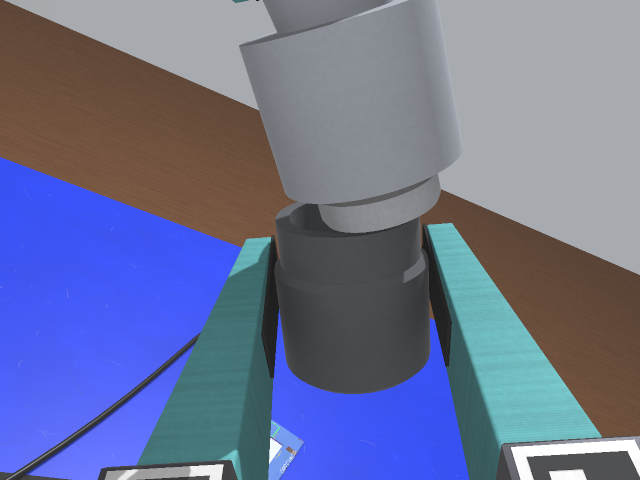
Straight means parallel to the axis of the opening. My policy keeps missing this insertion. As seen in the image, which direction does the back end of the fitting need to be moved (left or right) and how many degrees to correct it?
Right, 10 degrees

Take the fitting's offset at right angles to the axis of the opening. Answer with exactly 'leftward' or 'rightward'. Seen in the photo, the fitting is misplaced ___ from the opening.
rightward

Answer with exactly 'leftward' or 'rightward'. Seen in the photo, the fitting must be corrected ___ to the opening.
leftward

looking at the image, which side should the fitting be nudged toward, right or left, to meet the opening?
left

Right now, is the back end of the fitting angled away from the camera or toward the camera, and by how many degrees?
Toward the camera, 3 degrees

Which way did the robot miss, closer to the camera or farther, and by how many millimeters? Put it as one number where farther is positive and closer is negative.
-5 mm
